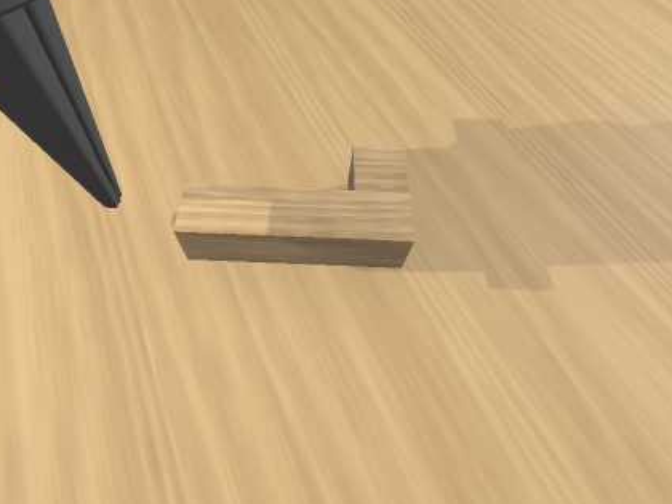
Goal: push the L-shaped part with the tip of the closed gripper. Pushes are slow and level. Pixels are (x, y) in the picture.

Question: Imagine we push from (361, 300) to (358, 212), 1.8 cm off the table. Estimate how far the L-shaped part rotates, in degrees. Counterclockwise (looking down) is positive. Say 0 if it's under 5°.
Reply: 22
